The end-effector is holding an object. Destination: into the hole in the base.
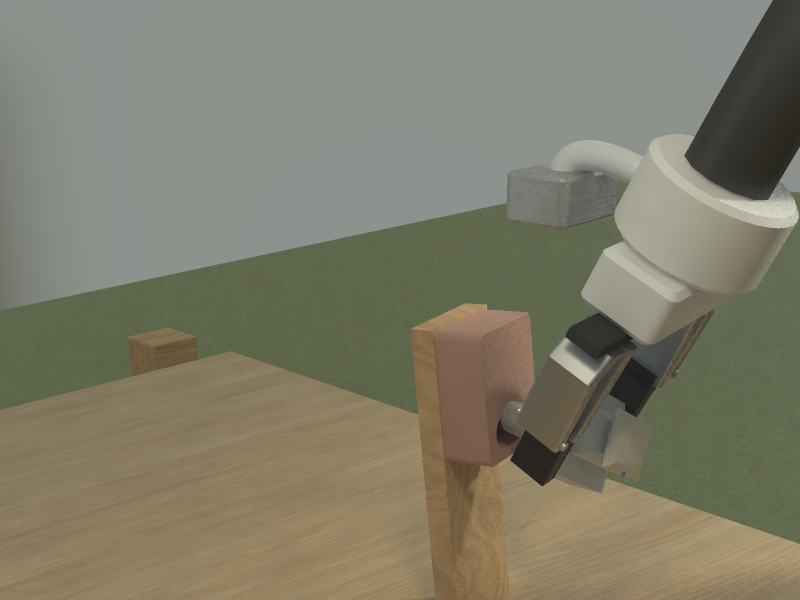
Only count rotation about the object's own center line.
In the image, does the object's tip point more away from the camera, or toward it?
Away
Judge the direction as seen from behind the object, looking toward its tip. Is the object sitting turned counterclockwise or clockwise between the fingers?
Clockwise
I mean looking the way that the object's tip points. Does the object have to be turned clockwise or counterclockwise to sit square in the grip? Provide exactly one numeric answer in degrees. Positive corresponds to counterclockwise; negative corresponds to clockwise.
31
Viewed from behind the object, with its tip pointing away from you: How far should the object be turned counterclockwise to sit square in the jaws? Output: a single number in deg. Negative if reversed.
31
